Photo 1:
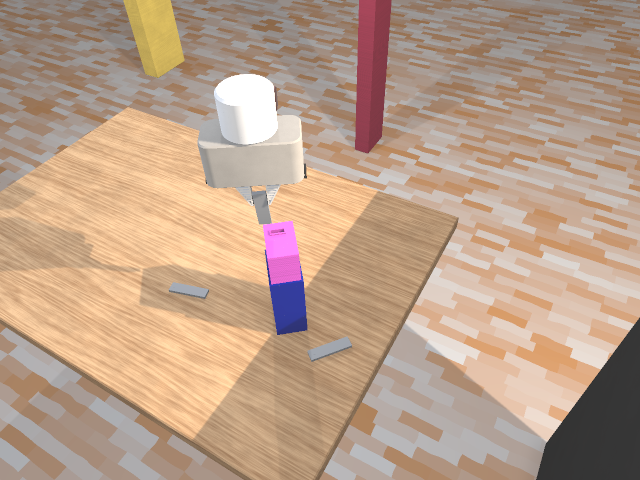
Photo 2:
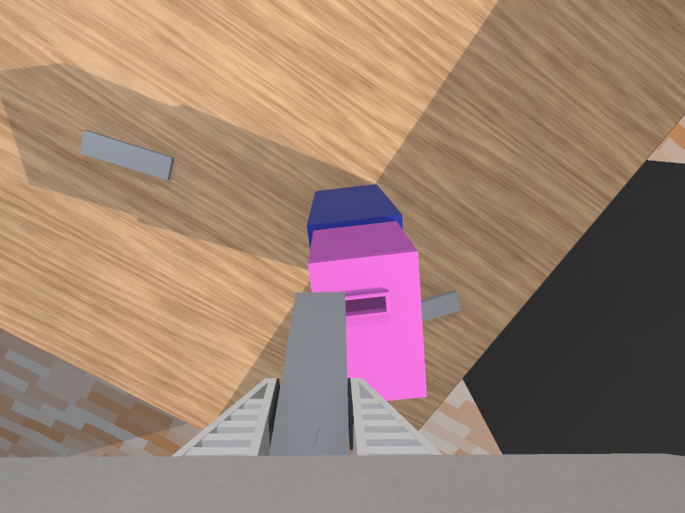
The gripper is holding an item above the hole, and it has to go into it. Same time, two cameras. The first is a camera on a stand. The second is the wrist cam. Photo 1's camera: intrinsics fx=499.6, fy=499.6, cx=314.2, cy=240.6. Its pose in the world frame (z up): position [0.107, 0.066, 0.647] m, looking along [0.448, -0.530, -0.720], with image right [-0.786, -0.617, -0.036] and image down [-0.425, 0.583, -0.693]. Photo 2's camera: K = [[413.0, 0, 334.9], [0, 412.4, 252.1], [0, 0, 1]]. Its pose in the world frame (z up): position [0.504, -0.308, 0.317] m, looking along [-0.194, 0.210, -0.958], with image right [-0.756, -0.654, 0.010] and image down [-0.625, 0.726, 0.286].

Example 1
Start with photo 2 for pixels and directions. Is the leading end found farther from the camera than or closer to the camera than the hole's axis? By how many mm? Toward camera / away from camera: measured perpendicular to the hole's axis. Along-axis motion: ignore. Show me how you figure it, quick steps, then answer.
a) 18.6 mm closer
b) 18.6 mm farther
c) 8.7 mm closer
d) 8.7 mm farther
Photo 2: leading end at (320, 297), hole at (361, 306)
Photo 1: leading end at (265, 222), hole at (277, 231)
Let g be the gap along the axis, d the offset away from photo 2's camera, and s the offset to the right in photo 2
s ≈ -14.7 mm
In photo 2 it looks -5.4 mm out along the axis: 0.41 g + 0.9 d + 0.1 s = -5.4
In photo 1 it looks 13.1 mm out along the axis: 0.71 g - 0.7 d - 0.02 s = 13.1
Solving: g = 9.5 mm, d = -8.7 mm
So: c

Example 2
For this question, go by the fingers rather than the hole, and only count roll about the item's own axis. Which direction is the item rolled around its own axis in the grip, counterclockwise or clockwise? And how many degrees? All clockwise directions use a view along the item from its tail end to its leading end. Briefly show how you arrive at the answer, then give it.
Across its leading end, its midline runs from (296, 298) to (345, 297)
Square in the fingers, that would run from (296, 297) to (345, 298)
So it's rolled about 2° counterclockwise
So: counterclockwise, 2°

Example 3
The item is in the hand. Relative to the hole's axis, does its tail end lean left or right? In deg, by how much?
left, 2°

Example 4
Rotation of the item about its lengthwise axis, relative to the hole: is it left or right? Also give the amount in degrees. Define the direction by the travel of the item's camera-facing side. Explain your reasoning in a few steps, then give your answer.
Across its leading end, its midline runs from (296, 298) to (345, 297)
Matched to the hole, that would run from (296, 300) to (345, 295)
So it's rolled about 5° right
So: right, 5°

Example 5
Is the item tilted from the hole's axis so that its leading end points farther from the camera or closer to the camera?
closer
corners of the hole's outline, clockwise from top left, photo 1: (270, 230), (283, 228), (284, 231), (270, 233)
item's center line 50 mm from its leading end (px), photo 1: (260, 199)
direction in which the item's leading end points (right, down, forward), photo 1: [0.04, 0.54, 0.84]
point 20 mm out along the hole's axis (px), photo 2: (366, 331)
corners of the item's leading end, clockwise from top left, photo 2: (295, 292), (345, 291), (345, 303), (296, 304)
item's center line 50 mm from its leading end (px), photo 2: (312, 412)
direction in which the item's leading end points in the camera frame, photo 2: [0.01, -0.46, 0.89]
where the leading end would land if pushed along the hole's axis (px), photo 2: (321, 287)
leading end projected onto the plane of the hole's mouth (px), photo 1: (266, 227)

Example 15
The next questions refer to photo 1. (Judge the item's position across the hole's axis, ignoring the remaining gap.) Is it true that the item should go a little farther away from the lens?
No

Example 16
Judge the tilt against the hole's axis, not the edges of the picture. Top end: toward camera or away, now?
toward

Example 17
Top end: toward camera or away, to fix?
away
